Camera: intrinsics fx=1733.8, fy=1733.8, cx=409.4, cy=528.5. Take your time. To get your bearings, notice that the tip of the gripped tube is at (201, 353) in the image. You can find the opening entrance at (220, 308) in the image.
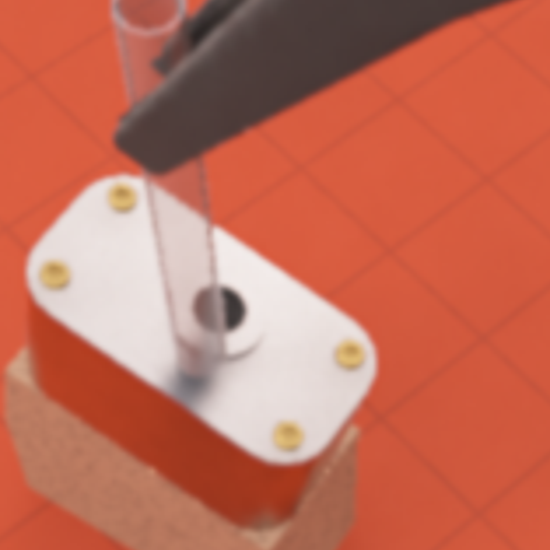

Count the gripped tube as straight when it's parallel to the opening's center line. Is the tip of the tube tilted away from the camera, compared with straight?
No
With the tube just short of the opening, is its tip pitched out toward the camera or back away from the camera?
Out toward the camera
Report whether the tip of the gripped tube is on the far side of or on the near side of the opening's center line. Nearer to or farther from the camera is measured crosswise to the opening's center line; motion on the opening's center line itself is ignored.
Near side
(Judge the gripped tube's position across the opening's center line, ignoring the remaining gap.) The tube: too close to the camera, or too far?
Too close
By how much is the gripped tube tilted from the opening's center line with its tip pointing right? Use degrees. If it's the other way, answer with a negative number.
10
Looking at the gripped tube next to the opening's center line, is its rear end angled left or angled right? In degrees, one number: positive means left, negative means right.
10
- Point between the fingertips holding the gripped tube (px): (159, 111)
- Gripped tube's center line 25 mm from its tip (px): (188, 268)
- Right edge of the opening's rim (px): (247, 315)
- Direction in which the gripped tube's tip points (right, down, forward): [-0.04, 0.39, 0.92]
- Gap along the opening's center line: 1 mm
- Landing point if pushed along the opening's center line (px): (200, 356)
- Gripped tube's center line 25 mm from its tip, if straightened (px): (218, 279)
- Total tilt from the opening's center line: 10 deg
